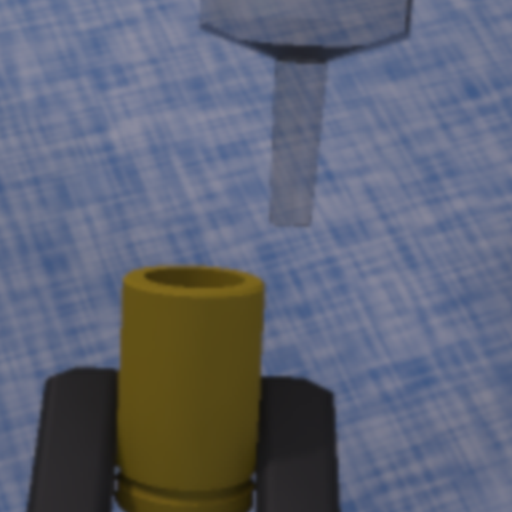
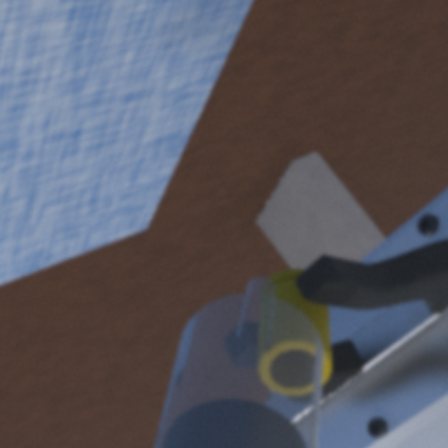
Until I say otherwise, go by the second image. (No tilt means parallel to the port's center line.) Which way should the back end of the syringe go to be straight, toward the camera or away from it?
Away from the camera, by 5°.

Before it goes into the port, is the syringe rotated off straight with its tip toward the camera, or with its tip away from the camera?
It's rotated with its tip away from the camera.

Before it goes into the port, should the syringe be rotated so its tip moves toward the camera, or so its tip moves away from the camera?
It should be rotated so its tip moves toward the camera.

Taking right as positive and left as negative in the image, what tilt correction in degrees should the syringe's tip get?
-4°

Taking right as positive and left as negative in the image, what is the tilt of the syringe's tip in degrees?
4°

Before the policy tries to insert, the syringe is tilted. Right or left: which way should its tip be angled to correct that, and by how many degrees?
Left, 4 degrees

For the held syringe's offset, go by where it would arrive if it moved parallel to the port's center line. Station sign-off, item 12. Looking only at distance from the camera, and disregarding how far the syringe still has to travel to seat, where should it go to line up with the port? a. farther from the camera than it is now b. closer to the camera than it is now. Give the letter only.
a

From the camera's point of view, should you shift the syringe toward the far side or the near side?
The far side

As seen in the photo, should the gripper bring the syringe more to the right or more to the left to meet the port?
It should bring it more to the right.
